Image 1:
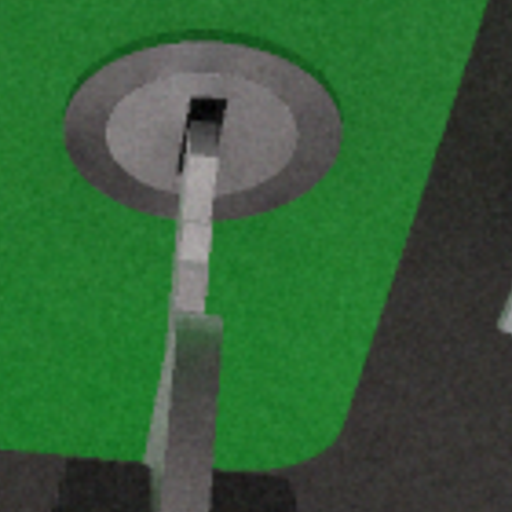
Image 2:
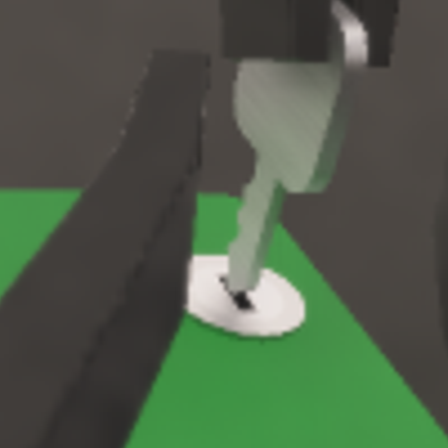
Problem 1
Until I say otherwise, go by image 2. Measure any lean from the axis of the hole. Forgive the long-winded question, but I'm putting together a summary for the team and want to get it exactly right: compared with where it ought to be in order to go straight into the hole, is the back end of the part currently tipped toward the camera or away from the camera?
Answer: Toward
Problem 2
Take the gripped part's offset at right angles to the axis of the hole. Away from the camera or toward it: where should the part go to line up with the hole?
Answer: Toward it
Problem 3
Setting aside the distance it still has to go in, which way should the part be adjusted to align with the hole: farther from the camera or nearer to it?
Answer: Nearer
